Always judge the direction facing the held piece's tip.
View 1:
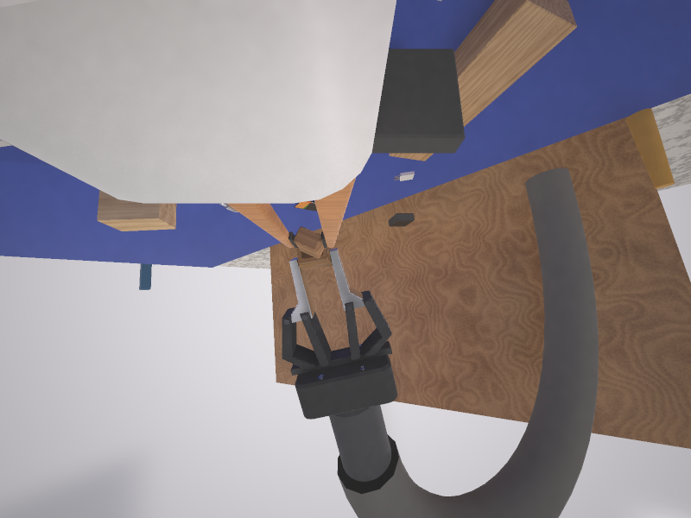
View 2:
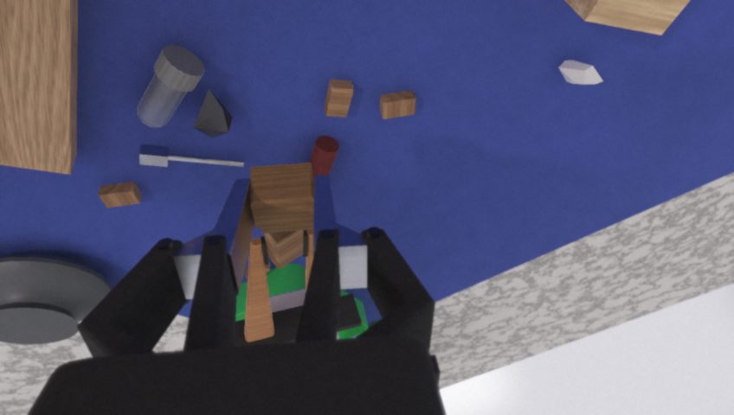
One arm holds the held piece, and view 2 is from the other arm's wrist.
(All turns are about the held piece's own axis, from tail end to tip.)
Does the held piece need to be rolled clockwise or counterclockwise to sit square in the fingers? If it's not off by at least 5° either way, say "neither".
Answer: Clockwise
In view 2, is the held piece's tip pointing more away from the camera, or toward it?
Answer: Toward
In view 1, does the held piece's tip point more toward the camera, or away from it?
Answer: Away
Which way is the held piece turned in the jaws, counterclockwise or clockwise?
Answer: Counterclockwise
